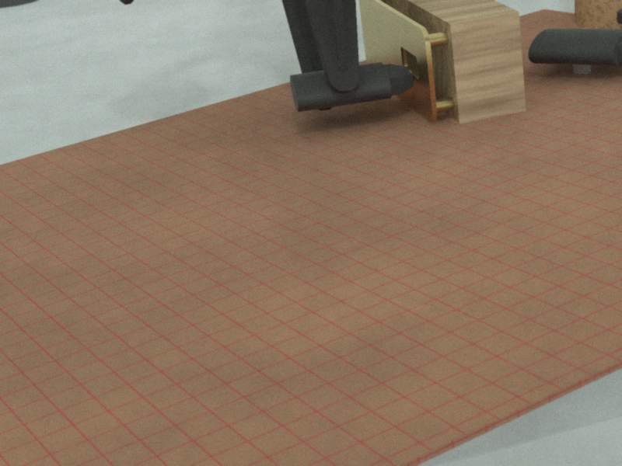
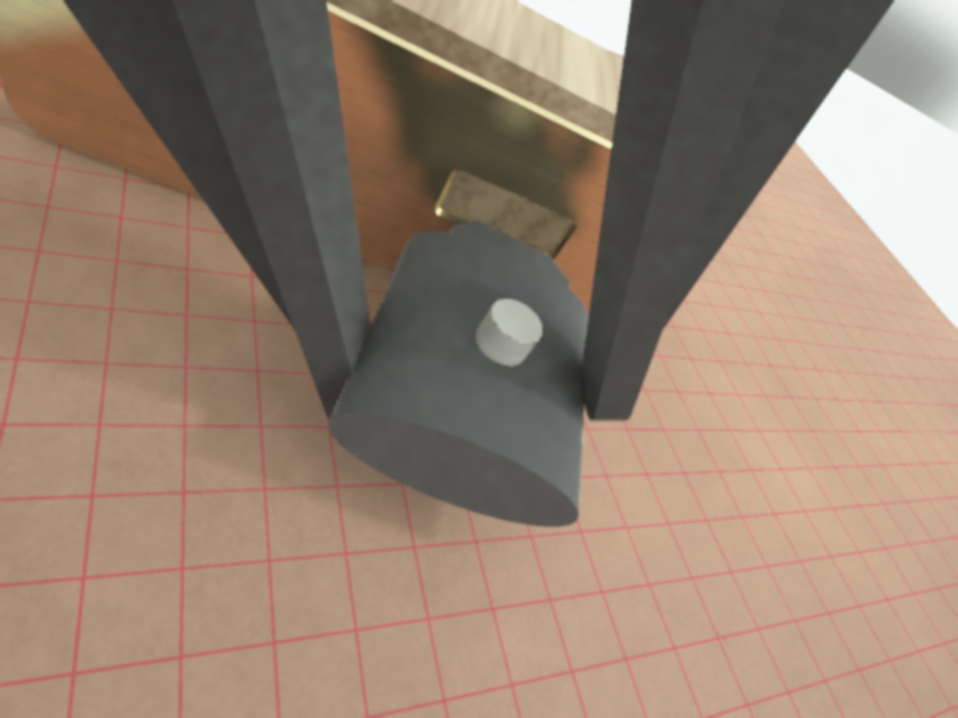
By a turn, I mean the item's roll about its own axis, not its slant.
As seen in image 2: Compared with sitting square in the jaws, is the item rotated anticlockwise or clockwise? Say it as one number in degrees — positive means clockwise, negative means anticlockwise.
25
